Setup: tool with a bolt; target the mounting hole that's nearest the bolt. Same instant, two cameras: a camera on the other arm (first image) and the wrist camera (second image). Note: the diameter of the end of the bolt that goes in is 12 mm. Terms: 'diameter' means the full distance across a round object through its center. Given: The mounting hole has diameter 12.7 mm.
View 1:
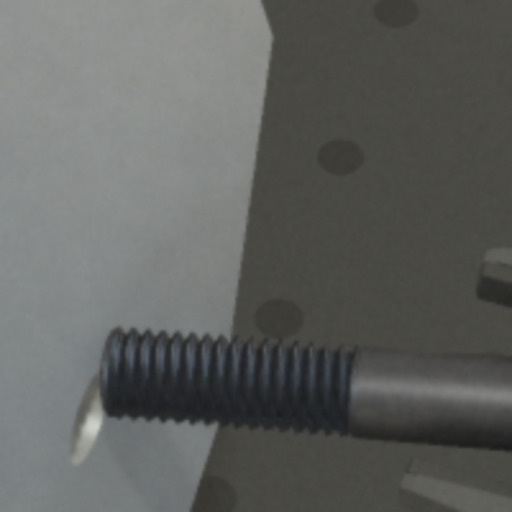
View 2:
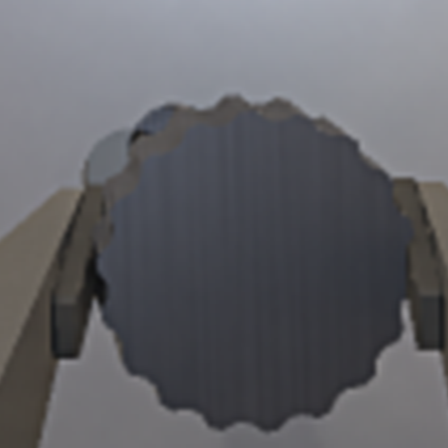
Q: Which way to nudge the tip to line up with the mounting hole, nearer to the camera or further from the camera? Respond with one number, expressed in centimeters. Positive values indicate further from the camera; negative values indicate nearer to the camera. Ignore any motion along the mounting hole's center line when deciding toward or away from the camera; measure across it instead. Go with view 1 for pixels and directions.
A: 0.1

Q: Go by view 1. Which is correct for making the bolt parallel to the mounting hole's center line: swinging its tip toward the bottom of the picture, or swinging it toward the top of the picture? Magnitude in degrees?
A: 11.6° up

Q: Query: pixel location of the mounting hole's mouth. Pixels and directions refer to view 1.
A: (89, 418)

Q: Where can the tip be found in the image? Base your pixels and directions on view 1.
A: (111, 372)

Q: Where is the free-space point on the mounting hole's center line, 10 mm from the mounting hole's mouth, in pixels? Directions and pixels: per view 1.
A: (162, 440)

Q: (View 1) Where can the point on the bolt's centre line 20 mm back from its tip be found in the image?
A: (265, 384)

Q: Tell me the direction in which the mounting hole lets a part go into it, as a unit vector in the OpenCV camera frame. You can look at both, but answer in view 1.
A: [-0.93, -0.28, 0.22]

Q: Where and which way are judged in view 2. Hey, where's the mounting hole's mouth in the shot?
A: (134, 178)

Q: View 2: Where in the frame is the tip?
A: (174, 150)

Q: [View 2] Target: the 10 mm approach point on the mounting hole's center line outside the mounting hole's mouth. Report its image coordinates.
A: (127, 203)

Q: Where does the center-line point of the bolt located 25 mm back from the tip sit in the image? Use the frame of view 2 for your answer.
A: (201, 188)

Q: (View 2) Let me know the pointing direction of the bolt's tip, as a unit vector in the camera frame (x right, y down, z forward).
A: [-0.17, -0.02, 0.98]

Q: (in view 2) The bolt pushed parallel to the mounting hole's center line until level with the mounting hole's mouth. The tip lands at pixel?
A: (174, 147)

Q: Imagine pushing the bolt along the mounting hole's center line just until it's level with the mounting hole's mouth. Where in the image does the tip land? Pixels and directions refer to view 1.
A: (102, 369)

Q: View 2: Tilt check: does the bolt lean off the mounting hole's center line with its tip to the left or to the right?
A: left

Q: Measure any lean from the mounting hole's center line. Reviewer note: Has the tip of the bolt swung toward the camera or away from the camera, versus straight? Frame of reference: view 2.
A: The tip has swung 8.3° away from the camera.

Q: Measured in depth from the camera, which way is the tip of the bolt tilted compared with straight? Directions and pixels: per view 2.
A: Away from the camera
